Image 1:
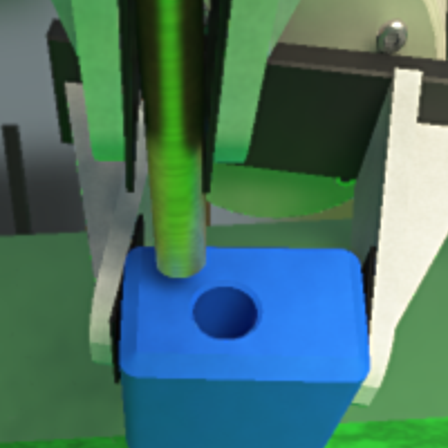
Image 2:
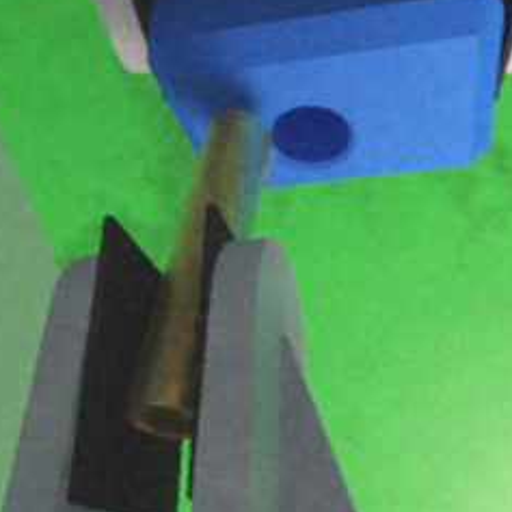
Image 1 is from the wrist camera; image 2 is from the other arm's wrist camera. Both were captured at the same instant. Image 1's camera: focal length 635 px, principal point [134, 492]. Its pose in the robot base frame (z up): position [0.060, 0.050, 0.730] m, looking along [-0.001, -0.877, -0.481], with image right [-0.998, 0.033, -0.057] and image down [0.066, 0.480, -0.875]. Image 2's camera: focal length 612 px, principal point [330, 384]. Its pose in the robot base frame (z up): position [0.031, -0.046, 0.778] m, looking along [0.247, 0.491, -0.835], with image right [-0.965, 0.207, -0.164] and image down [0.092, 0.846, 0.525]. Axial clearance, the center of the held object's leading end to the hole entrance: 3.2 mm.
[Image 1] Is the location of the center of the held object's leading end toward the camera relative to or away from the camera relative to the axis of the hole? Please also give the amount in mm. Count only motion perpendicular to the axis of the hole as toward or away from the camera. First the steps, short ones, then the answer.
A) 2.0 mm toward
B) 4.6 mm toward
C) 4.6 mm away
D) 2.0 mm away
Image 1: tip at [181, 260], hole at [225, 309]
Image 2: tip at [239, 138], hole at [310, 140]
Let g be the gap along the axis, d the offset away from image 1's camera, and s the offset to the right in image 1
s ≈ -6.7 mm
In image 1 it looks 5.3 mm out along the axis: 0.61 g + 0.79 d + 0.05 s = 5.3
In image 2 it looks -0.1 mm out along the axis: 0.76 g - 0.65 d - 0.07 s = -0.1
Solving: g = 3.2 mm, d = 4.6 mm
Final answer: C
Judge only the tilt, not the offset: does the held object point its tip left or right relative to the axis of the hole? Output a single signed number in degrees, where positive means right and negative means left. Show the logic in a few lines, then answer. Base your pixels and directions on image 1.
Tip at [181, 260]
20 mm back along its center line: [173, 105]
If it were straight, that would be at [190, 125]
The difference has a component of 19.7 px left
At about 9.53 px/mm, that's 19.7 / 9.53 = 2.1 mm
Its tail end leans asin(2.1 / 20) = 6° that way, so its tip points right
Final answer: +6
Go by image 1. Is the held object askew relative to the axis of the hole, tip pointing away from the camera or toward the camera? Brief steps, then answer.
Tip at [181, 260]
20 mm back along its center line: [173, 105]
If it were straight, that would be at [190, 125]
The difference has a component of 22.3 px away from the camera
At about 6.9 px/mm, that's 22.3 / 6.9 = 3.2 mm
Its tail end leans asin(3.2 / 20) = 9° that way, so its tip points toward the camera
Final answer: toward
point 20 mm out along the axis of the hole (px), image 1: [246, 190]
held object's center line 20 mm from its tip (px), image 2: [197, 302]
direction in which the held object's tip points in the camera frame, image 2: [0.11, -0.88, 0.46]
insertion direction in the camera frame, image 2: [-0.01, -0.95, 0.32]
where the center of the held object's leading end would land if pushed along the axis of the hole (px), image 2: [240, 112]
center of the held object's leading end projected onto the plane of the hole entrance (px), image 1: [180, 277]
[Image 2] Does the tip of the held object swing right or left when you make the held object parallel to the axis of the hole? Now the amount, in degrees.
left, 7°
